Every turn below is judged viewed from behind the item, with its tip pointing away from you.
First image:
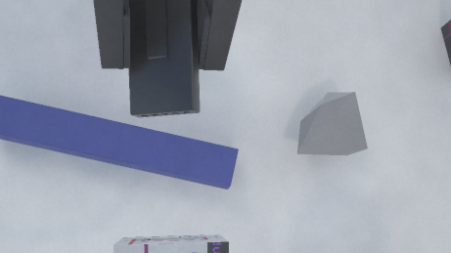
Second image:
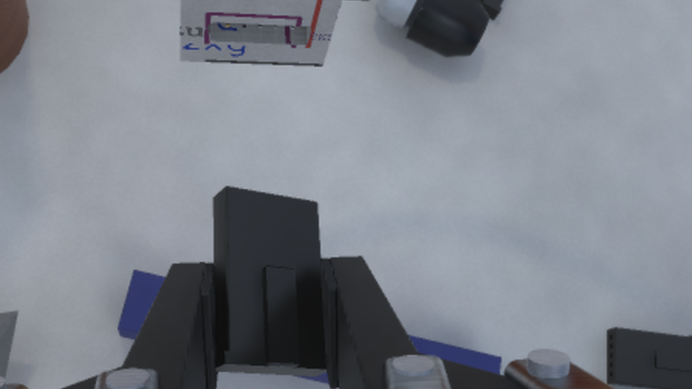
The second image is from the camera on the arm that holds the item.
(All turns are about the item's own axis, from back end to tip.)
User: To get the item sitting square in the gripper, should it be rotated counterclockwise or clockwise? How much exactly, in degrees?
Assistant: 28° counterclockwise
